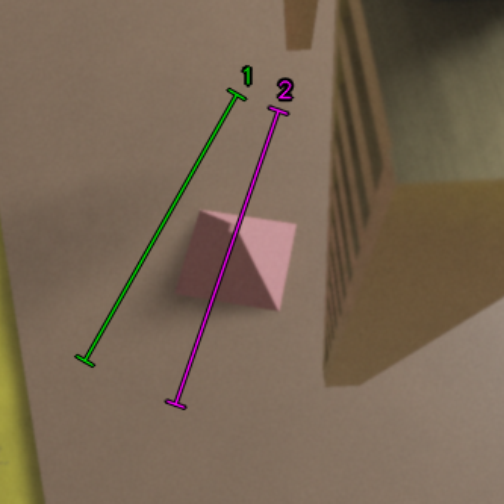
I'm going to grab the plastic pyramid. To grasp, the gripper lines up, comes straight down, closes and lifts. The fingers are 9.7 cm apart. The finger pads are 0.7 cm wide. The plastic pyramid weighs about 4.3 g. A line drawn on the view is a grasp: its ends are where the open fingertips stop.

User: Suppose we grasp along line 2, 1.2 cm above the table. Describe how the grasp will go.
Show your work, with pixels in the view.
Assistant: Open fingertips: (175, 404) and (278, 110)
Way in: clear.
The fingers overlap it by 0.3 cm from their tips.
They meet a corner or a slope.
That's too steep for friction to hold.
Answer: It slips out of the fingers as they lift.
